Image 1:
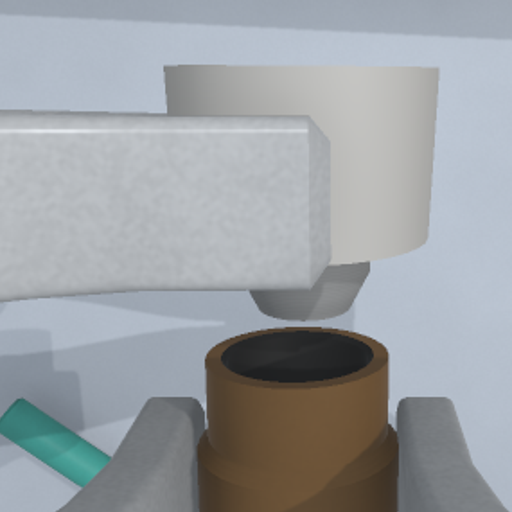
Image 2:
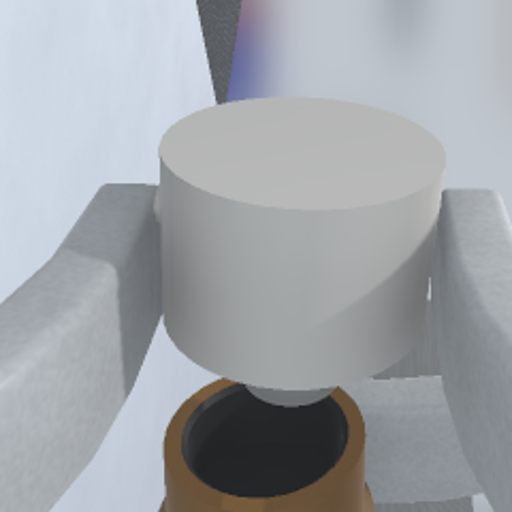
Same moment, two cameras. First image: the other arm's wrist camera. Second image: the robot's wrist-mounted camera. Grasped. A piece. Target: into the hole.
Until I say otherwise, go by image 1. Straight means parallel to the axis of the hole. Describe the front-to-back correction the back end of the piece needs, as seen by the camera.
Leaning away from the camera
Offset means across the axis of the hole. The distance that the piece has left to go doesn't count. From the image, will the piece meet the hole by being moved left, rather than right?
Yes
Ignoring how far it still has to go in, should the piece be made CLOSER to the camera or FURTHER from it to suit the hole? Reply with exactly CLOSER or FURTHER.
FURTHER
